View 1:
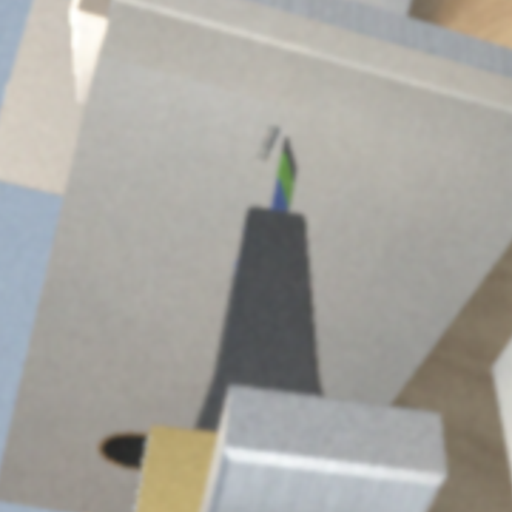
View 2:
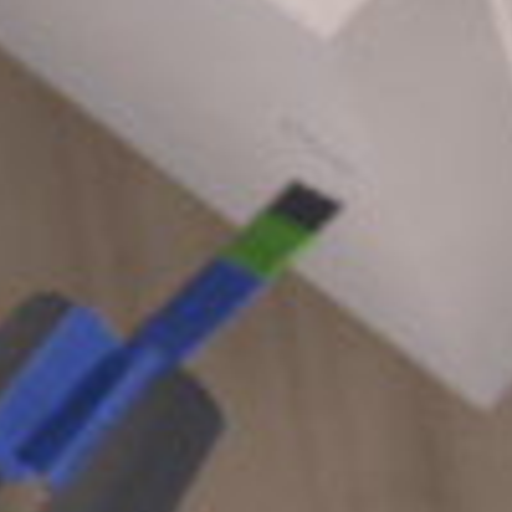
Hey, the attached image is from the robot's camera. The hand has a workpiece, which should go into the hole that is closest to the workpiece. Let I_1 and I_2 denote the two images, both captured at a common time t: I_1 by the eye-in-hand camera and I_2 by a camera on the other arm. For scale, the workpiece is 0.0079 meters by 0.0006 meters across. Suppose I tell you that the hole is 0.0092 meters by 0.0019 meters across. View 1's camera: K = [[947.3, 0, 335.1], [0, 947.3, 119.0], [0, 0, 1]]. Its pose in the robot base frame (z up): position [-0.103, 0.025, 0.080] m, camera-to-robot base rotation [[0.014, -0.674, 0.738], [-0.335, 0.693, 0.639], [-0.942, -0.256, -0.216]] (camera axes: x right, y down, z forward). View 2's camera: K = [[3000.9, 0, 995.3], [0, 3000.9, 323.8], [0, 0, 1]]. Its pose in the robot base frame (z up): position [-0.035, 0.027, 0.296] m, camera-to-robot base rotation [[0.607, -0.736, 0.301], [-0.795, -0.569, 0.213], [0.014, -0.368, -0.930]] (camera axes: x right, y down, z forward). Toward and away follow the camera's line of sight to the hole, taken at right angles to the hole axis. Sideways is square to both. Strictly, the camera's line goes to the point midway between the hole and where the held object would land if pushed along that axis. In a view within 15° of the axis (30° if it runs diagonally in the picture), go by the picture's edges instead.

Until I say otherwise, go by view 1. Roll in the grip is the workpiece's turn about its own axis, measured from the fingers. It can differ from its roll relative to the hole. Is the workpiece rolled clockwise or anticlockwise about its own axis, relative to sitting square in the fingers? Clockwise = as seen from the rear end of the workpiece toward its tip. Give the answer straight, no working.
anticlockwise
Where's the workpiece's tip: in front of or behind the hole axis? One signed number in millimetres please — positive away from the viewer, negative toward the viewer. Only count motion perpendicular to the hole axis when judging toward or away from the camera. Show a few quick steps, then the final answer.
View 1: tip at [291, 152], hole at [268, 145]
View 2: tip at [319, 193], hole at [313, 145]
Let g be the gap along the axis, d the offset away from view 1's camera, and s the offset to the right in view 1
s ≈ 4.2 mm
In view 1 it looks 0.9 mm out along the axis: 0.7 g + 0.72 d - 0.01 s = 0.9
In view 2 it looks 2.8 mm out along the axis: 0.98 g + 0.13 d + 0.16 s = 2.8
Solving: g = 2.3 mm, d = -0.9 mm
Answer: -0.9
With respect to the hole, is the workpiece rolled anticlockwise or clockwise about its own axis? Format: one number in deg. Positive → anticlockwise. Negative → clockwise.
30
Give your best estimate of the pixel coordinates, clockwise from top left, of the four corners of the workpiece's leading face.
[284, 136], [287, 136], [297, 168], [294, 168]
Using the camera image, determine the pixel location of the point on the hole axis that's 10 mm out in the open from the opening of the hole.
[264, 185]
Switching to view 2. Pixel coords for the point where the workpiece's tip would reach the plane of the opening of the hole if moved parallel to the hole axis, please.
[336, 174]
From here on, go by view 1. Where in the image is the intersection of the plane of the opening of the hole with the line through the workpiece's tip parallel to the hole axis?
[291, 143]
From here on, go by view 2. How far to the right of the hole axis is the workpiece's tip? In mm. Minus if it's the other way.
3.3
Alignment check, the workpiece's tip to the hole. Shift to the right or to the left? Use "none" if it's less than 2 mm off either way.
left
